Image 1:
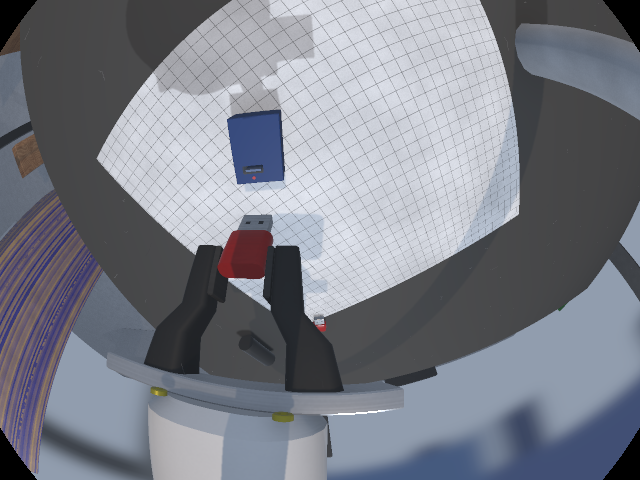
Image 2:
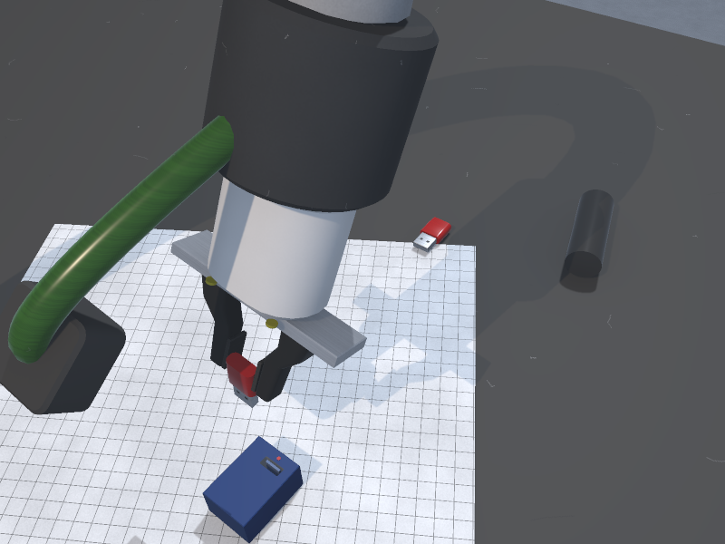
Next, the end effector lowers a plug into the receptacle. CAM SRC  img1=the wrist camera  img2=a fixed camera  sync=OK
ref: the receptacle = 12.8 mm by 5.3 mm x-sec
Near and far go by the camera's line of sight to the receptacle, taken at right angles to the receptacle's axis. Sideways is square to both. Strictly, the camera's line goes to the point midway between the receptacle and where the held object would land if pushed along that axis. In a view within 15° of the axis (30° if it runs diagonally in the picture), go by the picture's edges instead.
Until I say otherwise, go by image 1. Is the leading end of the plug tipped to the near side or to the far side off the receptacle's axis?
near side
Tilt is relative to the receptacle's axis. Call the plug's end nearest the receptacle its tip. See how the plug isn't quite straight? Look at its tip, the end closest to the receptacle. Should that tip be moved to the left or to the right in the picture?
Left
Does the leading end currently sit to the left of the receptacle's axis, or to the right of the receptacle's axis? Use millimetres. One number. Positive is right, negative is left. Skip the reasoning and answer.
10.0
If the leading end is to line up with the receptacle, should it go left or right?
left
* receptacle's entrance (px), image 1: [252, 169]
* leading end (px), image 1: [258, 219]
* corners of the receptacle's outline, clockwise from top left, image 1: [242, 166], [262, 164], [263, 172], [243, 174]
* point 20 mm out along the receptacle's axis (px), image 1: [247, 183]
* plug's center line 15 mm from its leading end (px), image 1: [250, 242]
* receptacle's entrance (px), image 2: [271, 466]
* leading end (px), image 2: [246, 398]
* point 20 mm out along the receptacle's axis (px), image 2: [266, 446]
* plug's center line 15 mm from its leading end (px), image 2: [244, 381]
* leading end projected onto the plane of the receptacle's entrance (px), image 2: [260, 452]
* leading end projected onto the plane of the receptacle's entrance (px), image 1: [269, 171]
